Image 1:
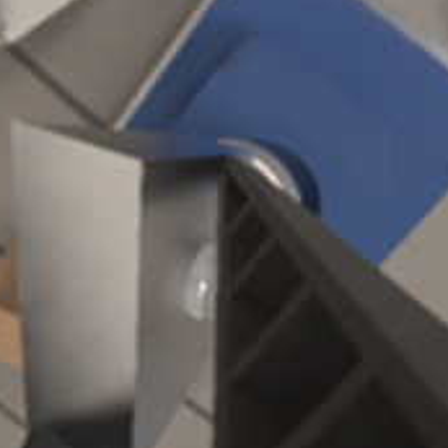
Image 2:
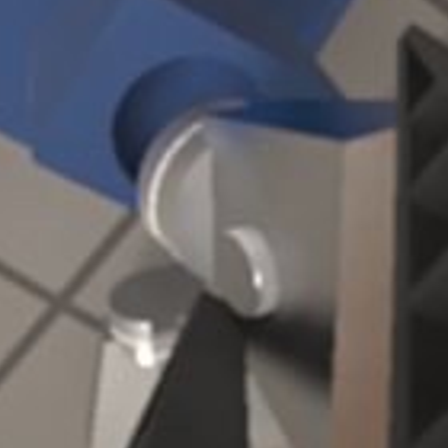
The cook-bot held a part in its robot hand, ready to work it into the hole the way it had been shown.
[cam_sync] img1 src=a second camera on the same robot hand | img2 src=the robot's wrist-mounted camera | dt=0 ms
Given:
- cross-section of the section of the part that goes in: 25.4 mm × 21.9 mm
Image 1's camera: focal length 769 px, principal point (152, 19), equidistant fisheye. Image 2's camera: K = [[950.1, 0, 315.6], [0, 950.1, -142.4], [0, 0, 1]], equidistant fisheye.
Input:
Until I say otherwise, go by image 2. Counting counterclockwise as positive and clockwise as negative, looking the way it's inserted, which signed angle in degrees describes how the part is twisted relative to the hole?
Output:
32°

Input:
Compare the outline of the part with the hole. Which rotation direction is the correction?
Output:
Clockwise

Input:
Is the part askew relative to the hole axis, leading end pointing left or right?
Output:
Left

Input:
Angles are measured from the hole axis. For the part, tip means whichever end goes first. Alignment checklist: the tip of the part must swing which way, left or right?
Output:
right

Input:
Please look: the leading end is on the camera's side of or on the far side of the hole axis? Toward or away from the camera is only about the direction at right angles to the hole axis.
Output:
Far side

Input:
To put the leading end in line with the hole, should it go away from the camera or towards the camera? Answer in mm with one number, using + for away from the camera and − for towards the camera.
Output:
-3.0
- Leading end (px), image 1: (241, 204)
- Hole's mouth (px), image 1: (253, 202)
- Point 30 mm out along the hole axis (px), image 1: (214, 291)
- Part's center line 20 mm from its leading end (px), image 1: (168, 254)
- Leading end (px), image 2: (210, 174)
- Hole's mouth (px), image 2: (193, 131)
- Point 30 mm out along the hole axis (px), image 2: (240, 246)
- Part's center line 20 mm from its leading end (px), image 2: (297, 241)
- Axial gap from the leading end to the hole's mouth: 7.6 mm
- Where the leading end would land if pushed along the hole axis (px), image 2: (199, 149)
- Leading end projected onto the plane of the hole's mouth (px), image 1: (249, 186)

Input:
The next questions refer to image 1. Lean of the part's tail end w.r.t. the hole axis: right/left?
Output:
Left

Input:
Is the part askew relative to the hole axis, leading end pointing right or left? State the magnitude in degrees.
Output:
18° right

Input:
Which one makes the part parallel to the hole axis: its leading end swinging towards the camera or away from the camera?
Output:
Away

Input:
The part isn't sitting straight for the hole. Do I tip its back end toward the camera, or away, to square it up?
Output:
Toward
